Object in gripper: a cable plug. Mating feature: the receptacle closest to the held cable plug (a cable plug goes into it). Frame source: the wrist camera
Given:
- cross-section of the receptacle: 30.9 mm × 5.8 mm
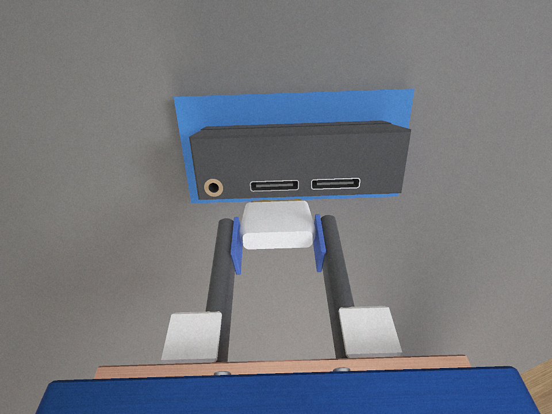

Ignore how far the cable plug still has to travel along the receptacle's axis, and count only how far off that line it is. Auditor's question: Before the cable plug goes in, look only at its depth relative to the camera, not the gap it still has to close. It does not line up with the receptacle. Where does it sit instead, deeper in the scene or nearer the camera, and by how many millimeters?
Deeper in the scene, 5.0 mm
